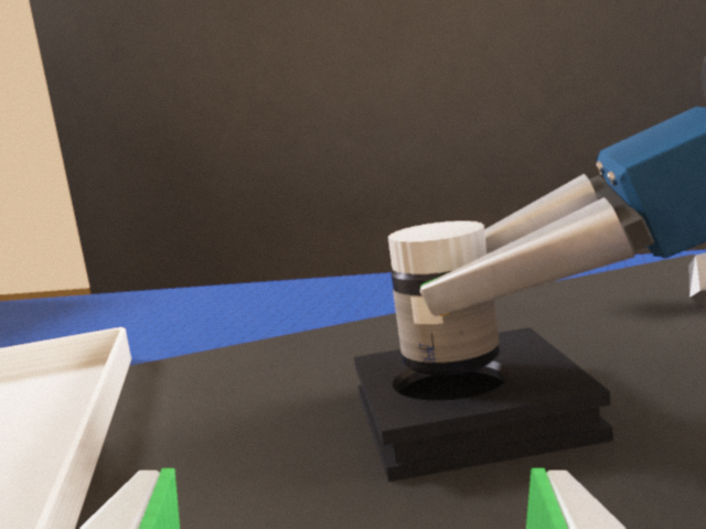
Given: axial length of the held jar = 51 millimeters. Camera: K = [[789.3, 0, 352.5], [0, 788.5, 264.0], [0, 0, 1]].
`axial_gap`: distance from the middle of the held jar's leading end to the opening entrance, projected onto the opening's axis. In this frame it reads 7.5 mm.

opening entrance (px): [450, 377]
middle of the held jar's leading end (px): [451, 359]
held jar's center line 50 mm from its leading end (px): [436, 233]
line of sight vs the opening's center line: 70 deg
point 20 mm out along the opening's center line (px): [444, 329]
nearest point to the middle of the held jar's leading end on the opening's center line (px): [447, 359]
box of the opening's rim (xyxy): [397, 359, 503, 398]
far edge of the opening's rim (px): [448, 360]
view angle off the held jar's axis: 71 deg
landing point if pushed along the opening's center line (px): [453, 377]
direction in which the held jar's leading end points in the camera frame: [0.14, 0.97, 0.20]
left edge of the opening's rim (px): [397, 383]
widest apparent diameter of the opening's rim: 107 px
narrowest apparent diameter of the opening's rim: 38 px
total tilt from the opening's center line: 0 deg
